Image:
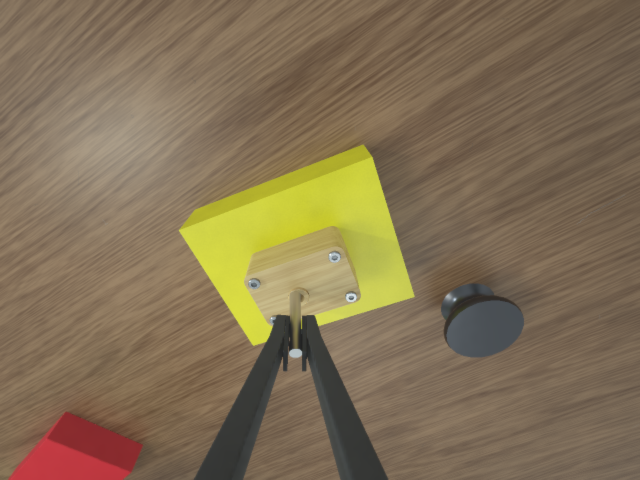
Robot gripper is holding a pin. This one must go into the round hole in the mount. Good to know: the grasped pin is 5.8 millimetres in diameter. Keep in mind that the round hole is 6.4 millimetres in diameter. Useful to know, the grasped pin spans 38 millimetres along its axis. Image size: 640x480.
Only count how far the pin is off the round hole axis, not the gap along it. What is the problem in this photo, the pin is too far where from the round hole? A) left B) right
A
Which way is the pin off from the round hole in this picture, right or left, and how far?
Left, 2.0 mm
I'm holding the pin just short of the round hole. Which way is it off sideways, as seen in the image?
Left.
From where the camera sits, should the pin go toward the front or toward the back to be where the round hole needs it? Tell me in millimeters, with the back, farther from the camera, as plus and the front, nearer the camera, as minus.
+3.1 mm
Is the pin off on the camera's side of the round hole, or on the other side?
the camera's side
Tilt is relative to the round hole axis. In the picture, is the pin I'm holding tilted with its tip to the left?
Yes
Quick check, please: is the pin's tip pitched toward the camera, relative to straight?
Yes
